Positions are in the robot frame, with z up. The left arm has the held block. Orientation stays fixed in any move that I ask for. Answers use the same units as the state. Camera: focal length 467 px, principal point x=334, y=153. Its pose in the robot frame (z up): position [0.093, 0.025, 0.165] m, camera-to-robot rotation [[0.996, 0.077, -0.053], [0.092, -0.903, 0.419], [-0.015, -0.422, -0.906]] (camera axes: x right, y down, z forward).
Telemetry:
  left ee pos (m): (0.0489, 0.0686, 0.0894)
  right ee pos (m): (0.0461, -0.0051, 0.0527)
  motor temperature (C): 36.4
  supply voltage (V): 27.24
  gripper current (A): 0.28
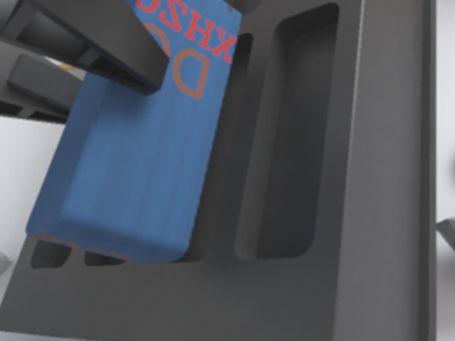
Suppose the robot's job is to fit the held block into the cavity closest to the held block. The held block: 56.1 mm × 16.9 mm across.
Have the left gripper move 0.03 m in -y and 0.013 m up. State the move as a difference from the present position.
(0.0000, -0.0300, 0.0130)
